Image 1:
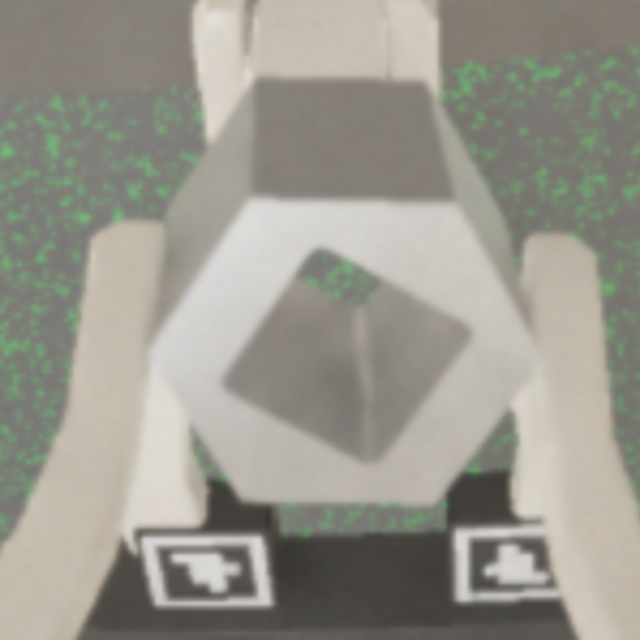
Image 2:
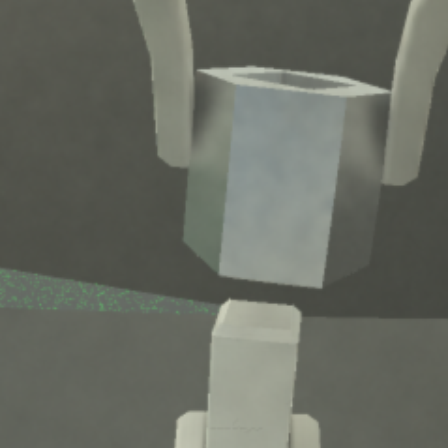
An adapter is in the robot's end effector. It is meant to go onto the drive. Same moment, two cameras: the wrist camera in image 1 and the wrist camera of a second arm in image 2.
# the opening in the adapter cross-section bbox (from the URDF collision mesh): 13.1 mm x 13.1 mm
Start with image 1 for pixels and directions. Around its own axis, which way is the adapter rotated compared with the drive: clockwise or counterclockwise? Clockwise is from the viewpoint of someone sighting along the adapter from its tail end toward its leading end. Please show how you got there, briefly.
Across its leading end, its midline runs from (210, 142) to (456, 279)
Matched to the drive, that would run from (189, 209) to (479, 215)
So it's rolled about 30° clockwise
So: Clockwise
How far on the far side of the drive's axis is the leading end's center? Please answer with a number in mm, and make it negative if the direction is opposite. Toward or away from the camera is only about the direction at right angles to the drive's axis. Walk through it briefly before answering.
Image 1: leading end at (335, 212), drive at (315, 150)
Image 2: leading end at (275, 254), drive at (258, 314)
Let g be the gap along the axis, d the offset away from image 1's camera, and s the offset to the right in image 1
s ≈ 1.8 mm
In image 1 it looks 5.1 mm out along the axis: 0.35 g + 0.94 d - 0.02 s = 5.1
In image 2 it looks 8.8 mm out along the axis: 0.92 g - 0.38 d - 0.02 s = 8.8
Solving: g = 10.3 mm, d = 1.6 mm
So: 1.6
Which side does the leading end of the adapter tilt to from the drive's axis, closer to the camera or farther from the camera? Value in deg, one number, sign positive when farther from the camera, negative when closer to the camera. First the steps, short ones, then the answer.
If it were straight, the adapter would be seen about 23° from end-on
It's seen about 24° from end-on
Its tail end leans 24 - 23 = 1° farther from the camera, so its leading end points closer to the camera
So: -1
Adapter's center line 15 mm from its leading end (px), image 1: (341, 293)
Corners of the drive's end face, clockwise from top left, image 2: (228, 298), (295, 304), (292, 331), (219, 324)
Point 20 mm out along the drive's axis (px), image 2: (268, 185)
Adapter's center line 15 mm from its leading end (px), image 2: (287, 153)
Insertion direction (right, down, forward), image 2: [-0.05, 0.95, 0.31]
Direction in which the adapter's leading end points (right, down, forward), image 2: [-0.08, 0.94, 0.33]
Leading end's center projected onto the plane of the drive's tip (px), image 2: (270, 319)
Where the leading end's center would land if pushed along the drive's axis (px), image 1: (335, 167)
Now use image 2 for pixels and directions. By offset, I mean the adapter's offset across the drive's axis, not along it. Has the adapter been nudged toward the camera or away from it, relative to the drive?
Toward it
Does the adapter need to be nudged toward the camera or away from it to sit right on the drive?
Away from it
